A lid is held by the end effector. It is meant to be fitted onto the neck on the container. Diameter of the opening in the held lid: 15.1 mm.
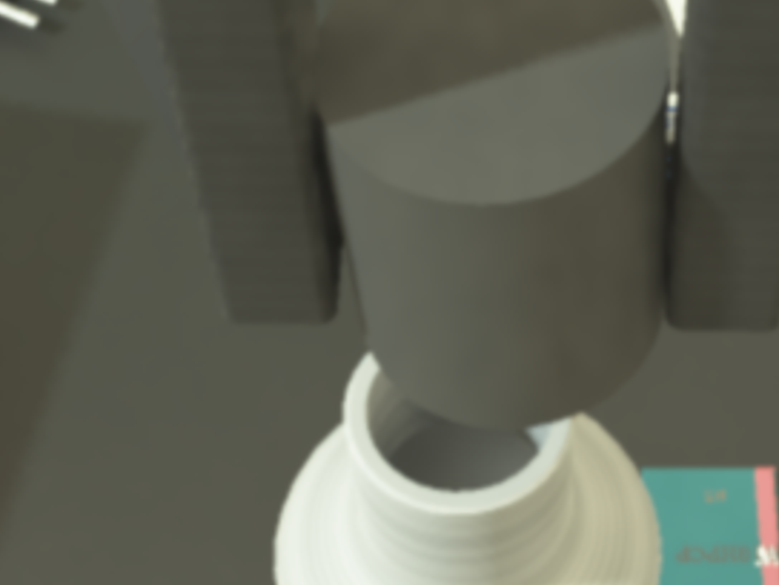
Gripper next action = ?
Swing the lid's upper end 2 deg to the right, pivoting on its lower end. Move the lid 3.4 mm to the left and 0.6 mm toward the viewer. Then slide it straight on.
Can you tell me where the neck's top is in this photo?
(459, 408)
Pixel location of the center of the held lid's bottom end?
(511, 298)
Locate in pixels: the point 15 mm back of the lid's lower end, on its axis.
(497, 142)
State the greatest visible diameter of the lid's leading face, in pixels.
305
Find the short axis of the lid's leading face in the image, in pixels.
255
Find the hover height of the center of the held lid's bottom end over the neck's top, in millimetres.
11.4
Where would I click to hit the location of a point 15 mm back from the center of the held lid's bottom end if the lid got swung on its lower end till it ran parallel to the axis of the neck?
(508, 142)
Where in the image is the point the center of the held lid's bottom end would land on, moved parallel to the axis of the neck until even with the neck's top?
(513, 397)
